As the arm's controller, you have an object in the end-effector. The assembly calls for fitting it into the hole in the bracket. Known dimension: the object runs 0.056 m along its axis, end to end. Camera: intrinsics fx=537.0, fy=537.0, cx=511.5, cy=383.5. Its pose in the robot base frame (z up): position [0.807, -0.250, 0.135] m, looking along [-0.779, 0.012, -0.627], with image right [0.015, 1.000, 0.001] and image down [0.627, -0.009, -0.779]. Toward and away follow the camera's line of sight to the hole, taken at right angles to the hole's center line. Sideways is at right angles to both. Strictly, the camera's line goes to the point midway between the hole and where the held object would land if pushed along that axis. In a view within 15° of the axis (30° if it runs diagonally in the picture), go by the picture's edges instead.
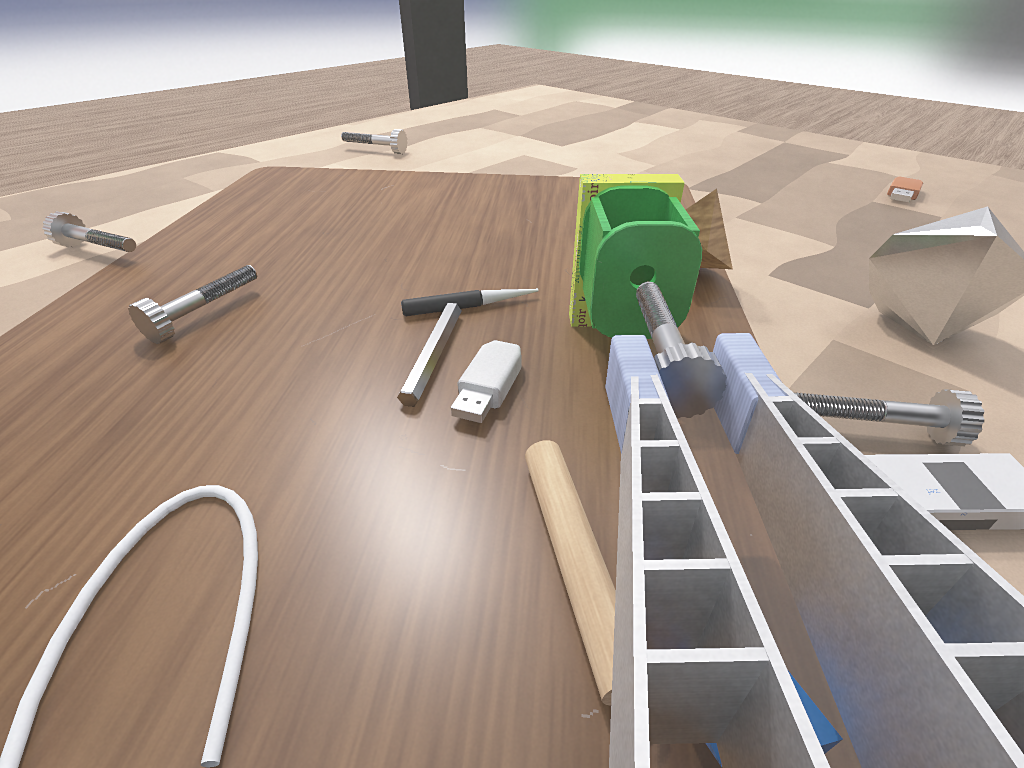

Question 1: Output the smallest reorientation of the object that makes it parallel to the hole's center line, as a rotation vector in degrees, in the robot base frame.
[0, 4, 2]

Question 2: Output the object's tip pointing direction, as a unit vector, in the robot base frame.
[-1.00, 0.04, -0.07]

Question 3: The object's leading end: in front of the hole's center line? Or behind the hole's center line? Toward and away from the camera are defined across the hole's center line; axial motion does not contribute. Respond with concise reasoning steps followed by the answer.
Tip at [647, 291], hole at [643, 277]
Gap along the axis ≈ 12.0 mm
Pushed straight in, it lands at [640, 275]
Its miss has a component of 3.0 px toward the viewer
Scale that way ≈ 2.43 px/mm
Offset = 3.0 / 2.43 = 1.2 mm
Answer: in front

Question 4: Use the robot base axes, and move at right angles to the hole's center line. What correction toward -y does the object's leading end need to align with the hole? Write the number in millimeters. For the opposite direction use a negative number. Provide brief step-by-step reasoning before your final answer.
Move to the right ≈ 0.6 mm, along [0.00, 0.88, 0.48]
Move away from the viewer ≈ 1.2 mm, along [0.00, 0.48, -0.88]
y: 0.6 × 0.88 + 1.2 × 0.48 = 1.1 mm
Answer: -1.1

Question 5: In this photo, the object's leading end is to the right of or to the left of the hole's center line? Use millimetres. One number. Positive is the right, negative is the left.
-0.6

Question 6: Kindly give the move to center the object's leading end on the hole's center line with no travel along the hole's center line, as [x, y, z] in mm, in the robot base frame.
[0.0, 1.1, -0.8]

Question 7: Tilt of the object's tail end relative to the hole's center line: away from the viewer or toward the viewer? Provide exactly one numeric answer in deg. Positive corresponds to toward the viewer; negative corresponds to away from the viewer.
5

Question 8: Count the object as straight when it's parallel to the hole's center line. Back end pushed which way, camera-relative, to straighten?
Away from the camera.
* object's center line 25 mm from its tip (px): [662, 327]
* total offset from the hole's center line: 1.4 mm
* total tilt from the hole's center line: 5°
